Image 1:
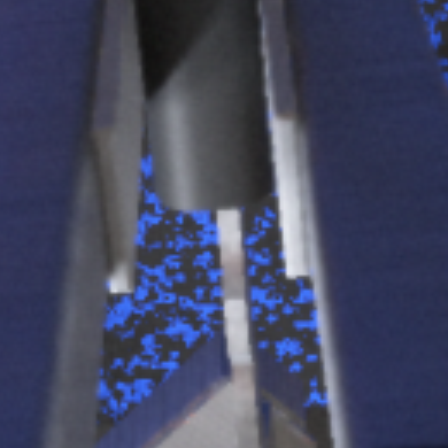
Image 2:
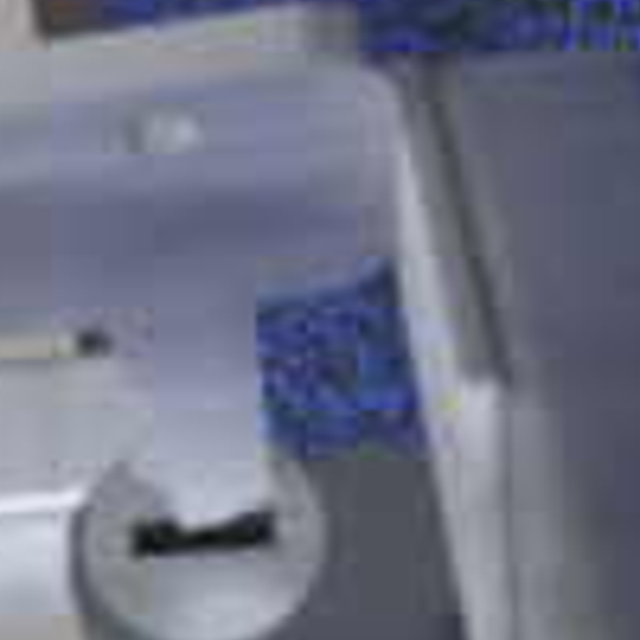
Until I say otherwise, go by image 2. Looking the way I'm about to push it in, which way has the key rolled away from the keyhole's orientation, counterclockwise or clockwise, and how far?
Counterclockwise, 4°.
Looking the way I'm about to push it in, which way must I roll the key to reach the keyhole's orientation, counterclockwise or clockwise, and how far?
Clockwise, 4°.
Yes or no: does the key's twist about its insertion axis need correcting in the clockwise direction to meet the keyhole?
Yes
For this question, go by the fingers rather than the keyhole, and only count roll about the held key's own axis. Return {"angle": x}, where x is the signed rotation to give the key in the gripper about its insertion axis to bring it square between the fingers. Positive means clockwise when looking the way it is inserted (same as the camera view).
{"angle": 4}
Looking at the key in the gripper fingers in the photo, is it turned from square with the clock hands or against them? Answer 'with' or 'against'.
against
